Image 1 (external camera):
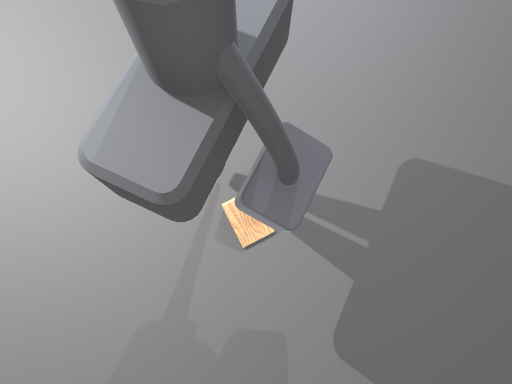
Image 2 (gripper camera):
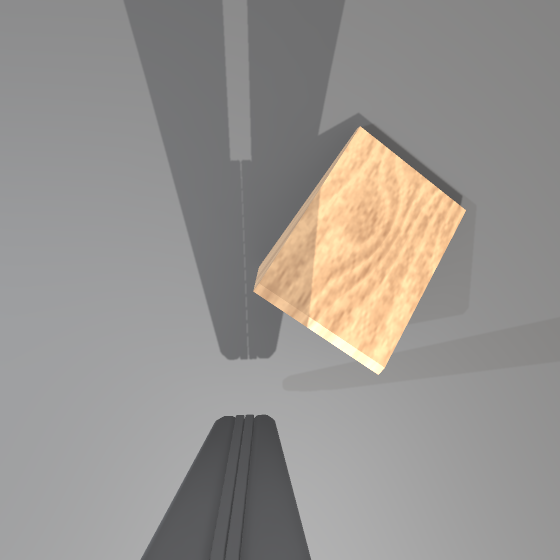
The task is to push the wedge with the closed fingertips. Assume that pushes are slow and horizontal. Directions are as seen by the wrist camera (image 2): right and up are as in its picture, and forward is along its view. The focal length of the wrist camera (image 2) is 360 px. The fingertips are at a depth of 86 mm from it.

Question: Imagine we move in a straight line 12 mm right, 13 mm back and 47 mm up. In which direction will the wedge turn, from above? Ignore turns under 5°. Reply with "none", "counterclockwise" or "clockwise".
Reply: clockwise
